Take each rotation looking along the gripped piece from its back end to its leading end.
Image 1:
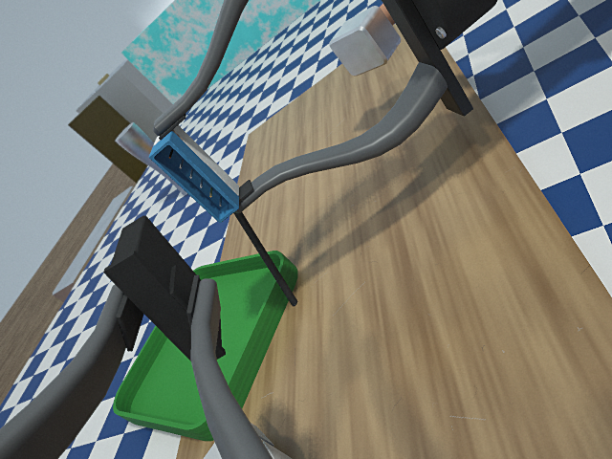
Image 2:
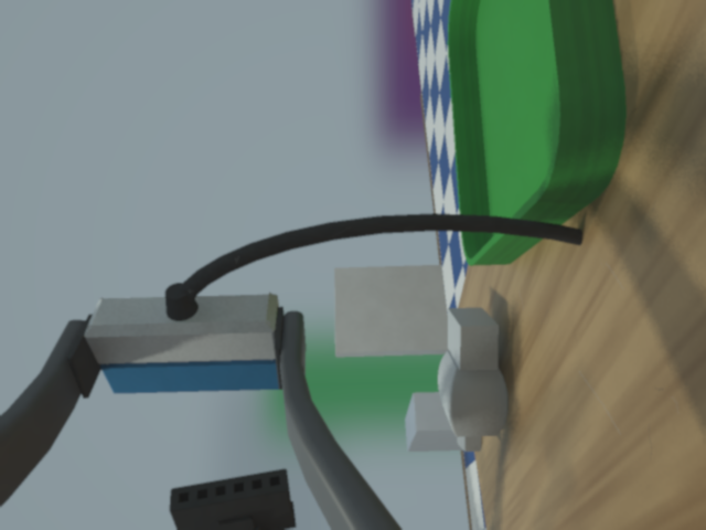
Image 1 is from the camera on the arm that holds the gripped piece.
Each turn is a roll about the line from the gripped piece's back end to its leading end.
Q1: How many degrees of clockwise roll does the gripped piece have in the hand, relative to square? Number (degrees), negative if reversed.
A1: -27
